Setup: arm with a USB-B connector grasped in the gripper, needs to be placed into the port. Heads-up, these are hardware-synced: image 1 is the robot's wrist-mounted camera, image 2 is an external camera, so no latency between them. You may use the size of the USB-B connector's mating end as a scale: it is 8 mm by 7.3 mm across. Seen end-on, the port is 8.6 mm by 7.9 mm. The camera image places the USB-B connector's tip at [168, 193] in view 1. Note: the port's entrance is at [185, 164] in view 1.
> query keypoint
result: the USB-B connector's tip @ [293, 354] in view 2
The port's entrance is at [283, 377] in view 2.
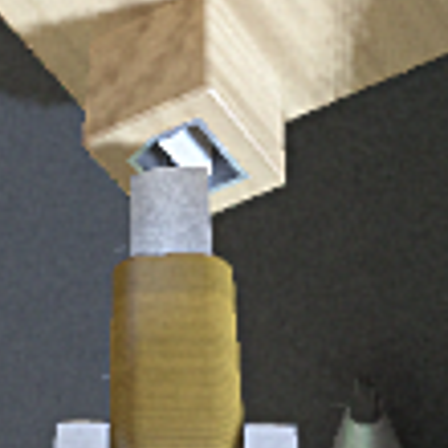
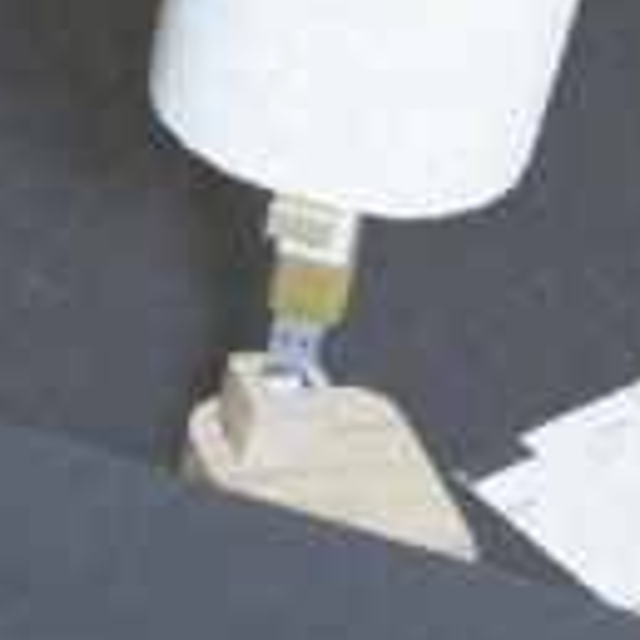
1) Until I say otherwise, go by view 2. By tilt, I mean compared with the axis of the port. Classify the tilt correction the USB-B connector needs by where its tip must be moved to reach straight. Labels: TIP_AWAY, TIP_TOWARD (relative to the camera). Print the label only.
TIP_TOWARD
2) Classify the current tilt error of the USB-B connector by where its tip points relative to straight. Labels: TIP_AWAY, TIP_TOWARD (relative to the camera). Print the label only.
TIP_AWAY
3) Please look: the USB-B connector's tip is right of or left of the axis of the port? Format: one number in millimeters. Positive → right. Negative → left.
0.7
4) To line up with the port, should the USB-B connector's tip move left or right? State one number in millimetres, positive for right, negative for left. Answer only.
-0.7
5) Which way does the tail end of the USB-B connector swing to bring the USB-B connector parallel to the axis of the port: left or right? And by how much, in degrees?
1 degree right
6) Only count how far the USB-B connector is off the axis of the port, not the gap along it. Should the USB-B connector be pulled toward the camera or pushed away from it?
pulled
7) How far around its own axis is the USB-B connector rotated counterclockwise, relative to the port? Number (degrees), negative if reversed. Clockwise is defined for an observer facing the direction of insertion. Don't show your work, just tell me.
-32
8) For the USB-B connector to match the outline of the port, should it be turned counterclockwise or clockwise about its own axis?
Counterclockwise
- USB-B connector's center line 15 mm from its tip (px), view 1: [172, 326]
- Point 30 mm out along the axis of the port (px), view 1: [184, 440]
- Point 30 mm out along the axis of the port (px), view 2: [318, 240]
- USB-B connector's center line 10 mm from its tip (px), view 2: [303, 310]
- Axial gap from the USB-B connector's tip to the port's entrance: 4.3 mm
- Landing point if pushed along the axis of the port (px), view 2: [288, 372]
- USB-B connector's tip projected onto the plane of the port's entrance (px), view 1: [169, 160]
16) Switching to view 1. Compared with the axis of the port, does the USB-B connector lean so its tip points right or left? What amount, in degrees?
2 degrees left
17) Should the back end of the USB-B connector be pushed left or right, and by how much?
Left, 2°
